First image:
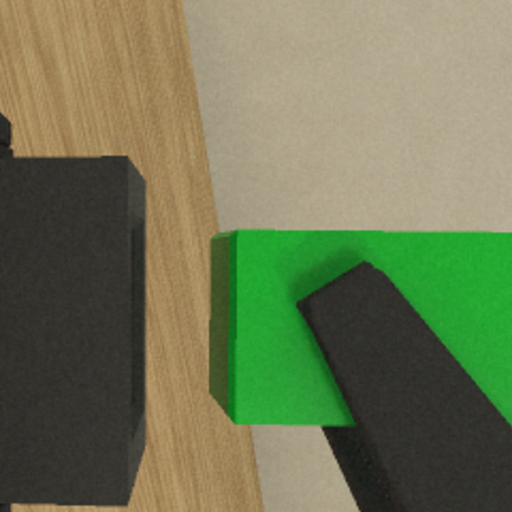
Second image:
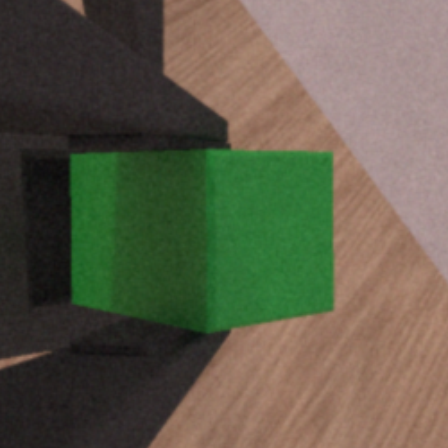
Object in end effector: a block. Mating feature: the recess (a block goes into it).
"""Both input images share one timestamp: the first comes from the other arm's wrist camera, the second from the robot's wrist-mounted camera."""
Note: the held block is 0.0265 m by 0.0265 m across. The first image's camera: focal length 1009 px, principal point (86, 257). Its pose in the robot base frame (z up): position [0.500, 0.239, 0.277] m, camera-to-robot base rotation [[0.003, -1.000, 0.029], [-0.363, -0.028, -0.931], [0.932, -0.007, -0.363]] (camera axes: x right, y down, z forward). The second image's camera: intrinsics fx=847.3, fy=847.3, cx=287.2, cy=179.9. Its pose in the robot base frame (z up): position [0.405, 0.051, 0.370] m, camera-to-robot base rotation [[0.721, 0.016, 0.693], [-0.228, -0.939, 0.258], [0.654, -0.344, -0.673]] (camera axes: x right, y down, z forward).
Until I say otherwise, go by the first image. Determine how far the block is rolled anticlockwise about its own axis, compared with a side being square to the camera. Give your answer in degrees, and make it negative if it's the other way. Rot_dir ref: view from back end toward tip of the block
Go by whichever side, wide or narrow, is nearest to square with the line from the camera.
4

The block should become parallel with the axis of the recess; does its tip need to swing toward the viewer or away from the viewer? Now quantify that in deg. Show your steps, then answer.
If it were straight, the block would be seen about 91° from end-on
It's seen about 97° from end-on
Its back end leans 97 - 91 = 6° away from the viewer, so its tip points toward the viewer
Final answer: 6° away

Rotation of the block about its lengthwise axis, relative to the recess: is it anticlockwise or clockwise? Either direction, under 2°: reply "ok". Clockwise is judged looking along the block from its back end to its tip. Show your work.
Across its tip, its midline runs from (217, 403) to (219, 237)
Matched to the recess, that would run from (217, 403) to (219, 237)
So it's rolled about 0°
Final answer: ok
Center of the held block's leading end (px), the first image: (218, 320)
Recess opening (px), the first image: (138, 320)
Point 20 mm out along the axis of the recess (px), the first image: (273, 321)
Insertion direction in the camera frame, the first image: [-0.99, 0.00, 0.11]
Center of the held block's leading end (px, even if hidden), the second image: (132, 224)
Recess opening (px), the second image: (98, 228)
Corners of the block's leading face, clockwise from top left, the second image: (72, 159), (184, 159), (185, 283), (74, 297)
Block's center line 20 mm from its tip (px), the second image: (196, 229)
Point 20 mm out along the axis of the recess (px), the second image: (156, 222)
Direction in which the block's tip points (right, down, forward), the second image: [-0.69, -0.01, 0.73]
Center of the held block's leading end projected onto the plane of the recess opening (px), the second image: (98, 228)
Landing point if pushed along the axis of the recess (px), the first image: (138, 320)
